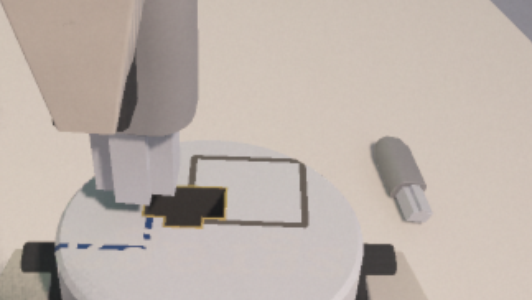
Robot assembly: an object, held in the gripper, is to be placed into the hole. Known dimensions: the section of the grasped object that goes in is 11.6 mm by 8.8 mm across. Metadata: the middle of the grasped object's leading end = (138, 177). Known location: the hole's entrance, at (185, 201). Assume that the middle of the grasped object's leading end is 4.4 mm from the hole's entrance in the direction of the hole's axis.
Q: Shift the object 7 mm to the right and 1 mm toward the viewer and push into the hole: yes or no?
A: No. Swing the object's tail end 8° away from the viewer, pivoting on its tip. Roll it 4° anticlockwise, as seen from its tail end. Then make that move, and slide it straight in.
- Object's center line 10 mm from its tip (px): (135, 129)
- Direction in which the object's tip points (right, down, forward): [0.01, 0.59, 0.81]
